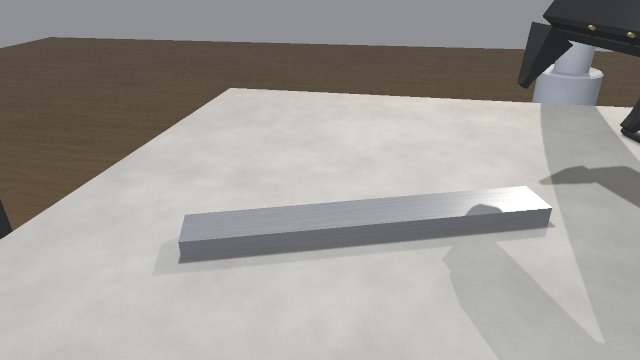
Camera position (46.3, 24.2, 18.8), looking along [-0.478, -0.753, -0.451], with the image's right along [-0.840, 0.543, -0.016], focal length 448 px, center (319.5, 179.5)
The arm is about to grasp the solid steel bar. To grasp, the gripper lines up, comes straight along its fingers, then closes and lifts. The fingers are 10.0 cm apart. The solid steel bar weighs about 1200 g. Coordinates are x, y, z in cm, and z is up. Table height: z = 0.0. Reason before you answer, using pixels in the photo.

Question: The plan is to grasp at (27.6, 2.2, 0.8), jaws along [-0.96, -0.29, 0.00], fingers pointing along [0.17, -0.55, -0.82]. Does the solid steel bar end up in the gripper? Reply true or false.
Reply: Open fingertips: (332, 251) and (408, 195)
Their height above the table: 0.8 cm
Way in: clear.
The fingers overlap it by 1.1 cm from their tips.
They meet a corner or a slope.
That's too steep for friction to hold.
Answer: false
